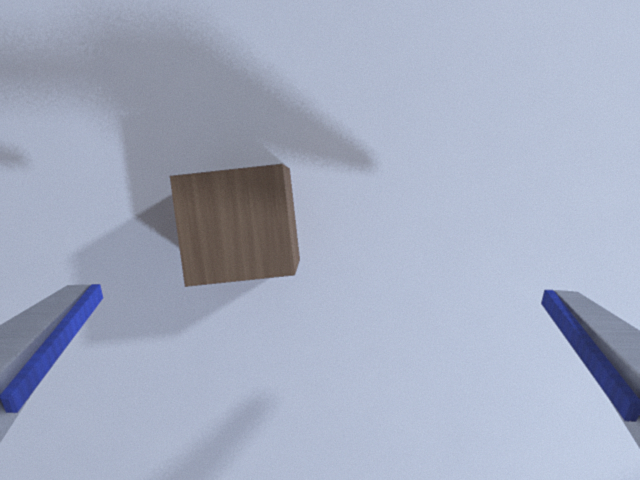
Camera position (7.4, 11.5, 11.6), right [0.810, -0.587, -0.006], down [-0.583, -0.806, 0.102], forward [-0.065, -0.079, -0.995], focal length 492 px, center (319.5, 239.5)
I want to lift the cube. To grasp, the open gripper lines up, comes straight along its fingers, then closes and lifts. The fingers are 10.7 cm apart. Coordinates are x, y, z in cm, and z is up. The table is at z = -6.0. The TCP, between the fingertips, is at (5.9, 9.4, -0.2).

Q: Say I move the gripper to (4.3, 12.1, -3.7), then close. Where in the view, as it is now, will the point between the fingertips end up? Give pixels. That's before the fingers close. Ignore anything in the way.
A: (230, 231)

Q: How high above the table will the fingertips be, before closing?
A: 2.3 cm

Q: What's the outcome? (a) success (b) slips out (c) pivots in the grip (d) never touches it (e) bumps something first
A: a

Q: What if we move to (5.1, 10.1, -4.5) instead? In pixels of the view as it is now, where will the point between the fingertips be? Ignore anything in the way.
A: (290, 265)

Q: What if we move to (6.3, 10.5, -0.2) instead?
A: (310, 250)
